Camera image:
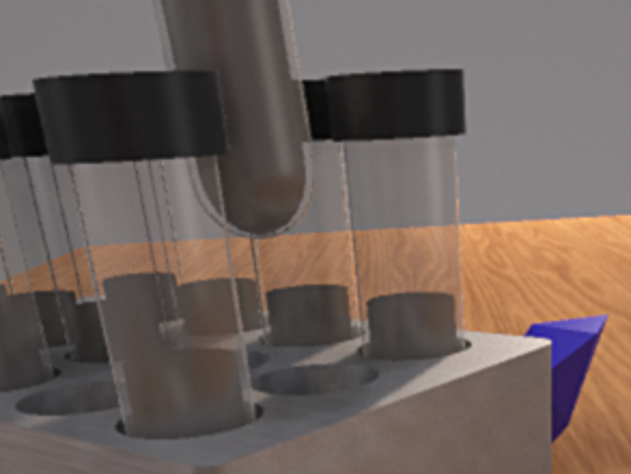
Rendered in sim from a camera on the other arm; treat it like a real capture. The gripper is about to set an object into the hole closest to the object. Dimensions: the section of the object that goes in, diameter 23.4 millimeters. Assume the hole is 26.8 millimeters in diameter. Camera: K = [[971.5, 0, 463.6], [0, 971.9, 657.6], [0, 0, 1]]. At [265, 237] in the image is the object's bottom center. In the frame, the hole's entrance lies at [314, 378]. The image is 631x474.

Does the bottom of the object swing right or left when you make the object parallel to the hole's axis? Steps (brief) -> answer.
Bottom at [265, 237]
30 mm back along its center line: [230, 55]
If it were straight, that would be at [240, 54]
The difference has a component of 10.3 px left
At about 5.71 px/mm, that's 10.3 / 5.71 = 1.8 mm
Its top leans asin(1.8 / 30) = 3° that way, so its bottom points right
Answer: left
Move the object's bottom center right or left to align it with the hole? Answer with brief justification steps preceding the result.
Bottom at [265, 237], hole at [314, 378]
Gap along the axis ≈ 27.2 mm
Pushed straight in, it lands at [285, 379]
Its miss has a component of 29.6 px left
Scale that way ≈ 4.88 px/mm
Offset = 29.6 / 4.88 = 6.1 mm
Answer: right
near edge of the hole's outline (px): [317, 394]
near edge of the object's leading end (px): [265, 238]
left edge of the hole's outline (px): [249, 384]
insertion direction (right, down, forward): [0.05, 0.87, 0.49]
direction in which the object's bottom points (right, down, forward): [0.11, 0.86, 0.50]
